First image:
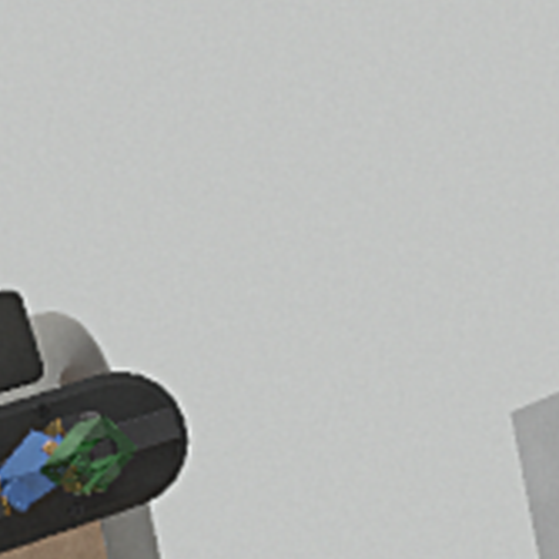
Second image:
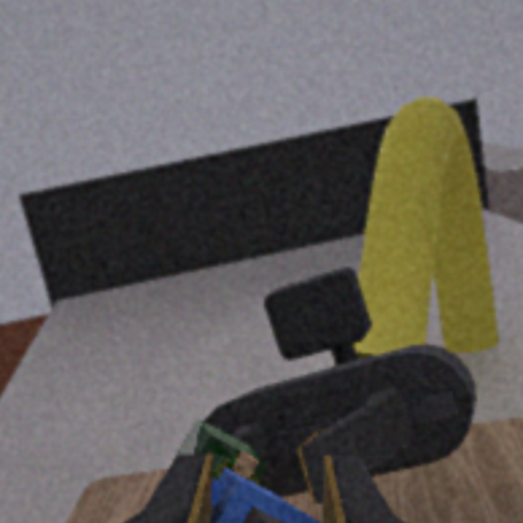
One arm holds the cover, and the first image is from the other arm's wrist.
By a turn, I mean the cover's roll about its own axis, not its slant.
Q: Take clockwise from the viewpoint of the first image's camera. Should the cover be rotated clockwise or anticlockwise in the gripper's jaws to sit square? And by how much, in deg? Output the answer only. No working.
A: 30.7 deg clockwise
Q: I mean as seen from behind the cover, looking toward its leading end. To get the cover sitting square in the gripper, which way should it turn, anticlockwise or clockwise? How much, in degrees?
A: 30.7 deg anticlockwise
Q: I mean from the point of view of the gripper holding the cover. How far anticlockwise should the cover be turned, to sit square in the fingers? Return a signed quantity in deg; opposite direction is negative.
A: +30.7
